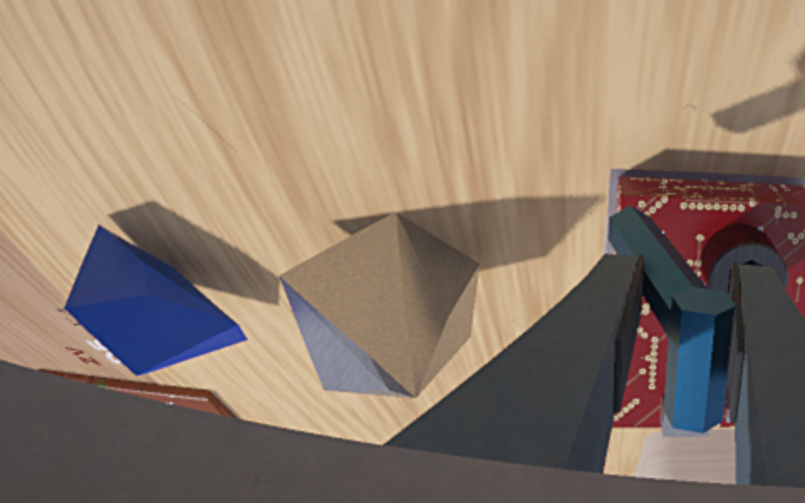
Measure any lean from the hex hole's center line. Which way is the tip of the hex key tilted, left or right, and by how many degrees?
Left, 10 degrees
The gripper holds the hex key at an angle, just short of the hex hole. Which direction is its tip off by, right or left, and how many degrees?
Left, 10 degrees
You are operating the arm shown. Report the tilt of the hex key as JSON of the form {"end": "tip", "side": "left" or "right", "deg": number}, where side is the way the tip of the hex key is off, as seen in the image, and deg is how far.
{"end": "tip", "side": "left", "deg": 10}
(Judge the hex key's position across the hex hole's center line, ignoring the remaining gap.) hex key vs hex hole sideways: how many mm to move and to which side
17.8 mm, right
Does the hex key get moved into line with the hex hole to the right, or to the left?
right
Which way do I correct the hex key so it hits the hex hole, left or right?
right
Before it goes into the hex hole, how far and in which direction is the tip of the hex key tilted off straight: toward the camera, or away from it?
5° toward the camera
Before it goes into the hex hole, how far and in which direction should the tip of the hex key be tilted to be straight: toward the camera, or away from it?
5° away from the camera
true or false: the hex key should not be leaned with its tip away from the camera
false
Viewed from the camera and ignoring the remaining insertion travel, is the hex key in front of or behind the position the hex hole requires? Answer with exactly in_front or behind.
in_front
